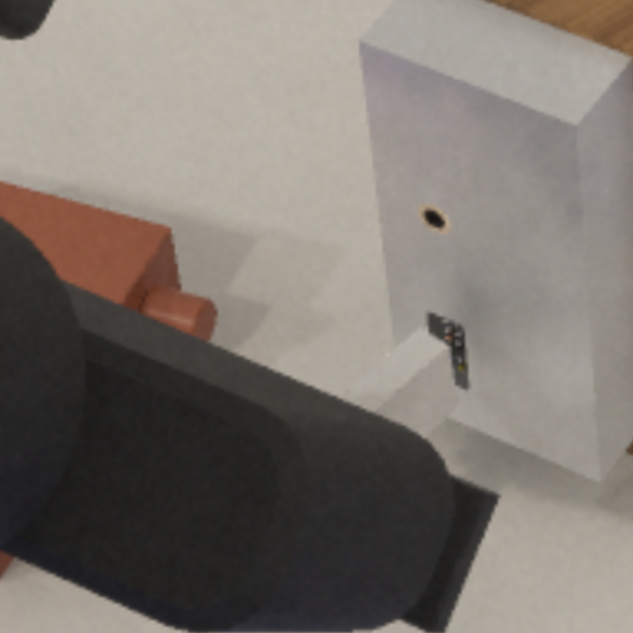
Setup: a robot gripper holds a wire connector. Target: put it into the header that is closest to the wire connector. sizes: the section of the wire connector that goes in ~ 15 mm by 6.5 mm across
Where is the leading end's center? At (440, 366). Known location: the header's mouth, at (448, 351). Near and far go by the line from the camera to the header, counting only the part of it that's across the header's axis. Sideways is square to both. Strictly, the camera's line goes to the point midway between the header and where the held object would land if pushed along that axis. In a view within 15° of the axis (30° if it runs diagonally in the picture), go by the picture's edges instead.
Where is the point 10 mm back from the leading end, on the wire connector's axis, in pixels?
(395, 406)
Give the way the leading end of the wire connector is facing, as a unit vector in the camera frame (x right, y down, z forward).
[0.64, -0.56, 0.53]
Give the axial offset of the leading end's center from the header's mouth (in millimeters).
6.4 mm
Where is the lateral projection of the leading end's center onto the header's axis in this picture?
(426, 378)
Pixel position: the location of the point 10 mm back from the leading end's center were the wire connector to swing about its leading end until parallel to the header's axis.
(404, 409)
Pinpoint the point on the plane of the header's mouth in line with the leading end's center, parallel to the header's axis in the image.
(462, 339)
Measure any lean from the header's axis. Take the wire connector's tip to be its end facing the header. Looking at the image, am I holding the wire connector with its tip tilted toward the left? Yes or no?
No
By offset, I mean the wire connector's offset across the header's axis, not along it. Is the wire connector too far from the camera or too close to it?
Too close to the camera, by 5.1 mm.
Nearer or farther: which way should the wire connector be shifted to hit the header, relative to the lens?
Farther
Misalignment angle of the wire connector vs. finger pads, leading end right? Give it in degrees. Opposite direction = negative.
14
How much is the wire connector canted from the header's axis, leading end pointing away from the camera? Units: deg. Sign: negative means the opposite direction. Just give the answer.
-8
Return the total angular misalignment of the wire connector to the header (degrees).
11°
